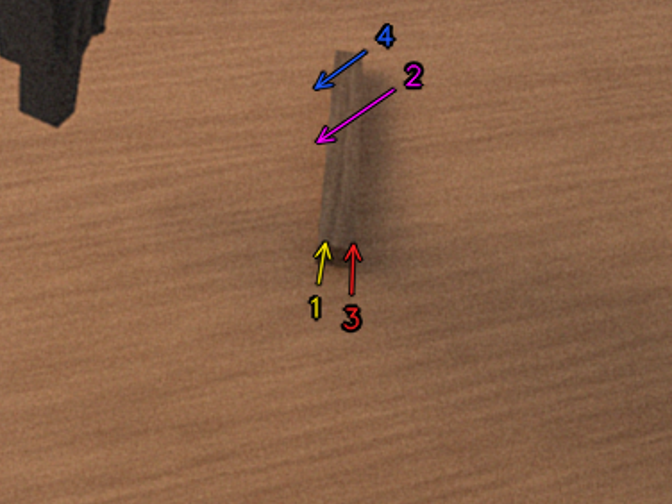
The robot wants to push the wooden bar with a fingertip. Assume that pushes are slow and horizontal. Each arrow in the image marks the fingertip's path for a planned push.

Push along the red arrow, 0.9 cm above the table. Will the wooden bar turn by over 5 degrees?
No
